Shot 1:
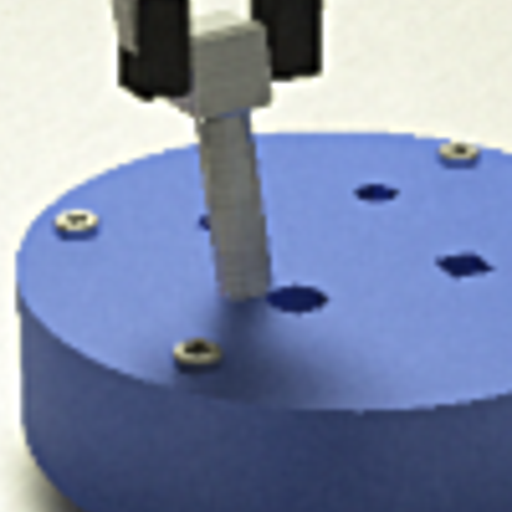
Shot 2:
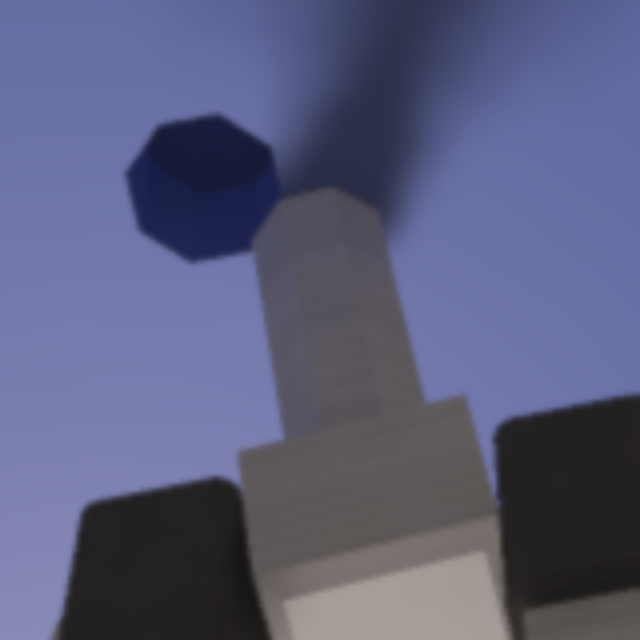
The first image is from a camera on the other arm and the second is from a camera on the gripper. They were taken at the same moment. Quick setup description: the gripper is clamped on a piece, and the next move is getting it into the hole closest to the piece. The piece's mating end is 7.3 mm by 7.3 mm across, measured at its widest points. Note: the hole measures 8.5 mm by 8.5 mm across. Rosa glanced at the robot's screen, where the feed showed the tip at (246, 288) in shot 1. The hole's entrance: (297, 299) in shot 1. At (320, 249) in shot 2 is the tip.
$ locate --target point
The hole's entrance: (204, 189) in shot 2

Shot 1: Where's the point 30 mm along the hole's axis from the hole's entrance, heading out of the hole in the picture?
(298, 99)
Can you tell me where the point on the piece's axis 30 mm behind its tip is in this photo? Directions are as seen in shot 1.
(217, 84)
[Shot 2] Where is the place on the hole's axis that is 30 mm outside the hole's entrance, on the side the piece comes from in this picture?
(177, 408)
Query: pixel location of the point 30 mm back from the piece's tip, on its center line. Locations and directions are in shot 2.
(382, 546)
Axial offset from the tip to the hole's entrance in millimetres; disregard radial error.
1 mm
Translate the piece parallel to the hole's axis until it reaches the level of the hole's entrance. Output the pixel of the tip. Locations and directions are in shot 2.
(320, 245)
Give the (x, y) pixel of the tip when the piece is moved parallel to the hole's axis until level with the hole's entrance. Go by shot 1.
(246, 293)
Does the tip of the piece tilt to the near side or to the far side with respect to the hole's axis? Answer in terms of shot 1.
Near side
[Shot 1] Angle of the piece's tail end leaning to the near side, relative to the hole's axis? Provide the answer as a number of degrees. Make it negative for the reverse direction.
-5
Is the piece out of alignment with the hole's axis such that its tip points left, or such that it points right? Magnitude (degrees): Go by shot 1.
Right, 7°
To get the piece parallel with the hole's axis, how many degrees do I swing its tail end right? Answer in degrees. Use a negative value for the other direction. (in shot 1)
7
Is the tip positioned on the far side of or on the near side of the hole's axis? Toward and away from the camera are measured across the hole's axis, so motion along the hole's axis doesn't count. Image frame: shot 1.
Far side
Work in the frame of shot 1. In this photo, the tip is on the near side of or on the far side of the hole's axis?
Far side
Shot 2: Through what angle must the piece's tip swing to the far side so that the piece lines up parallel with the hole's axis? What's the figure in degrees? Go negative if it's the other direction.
7
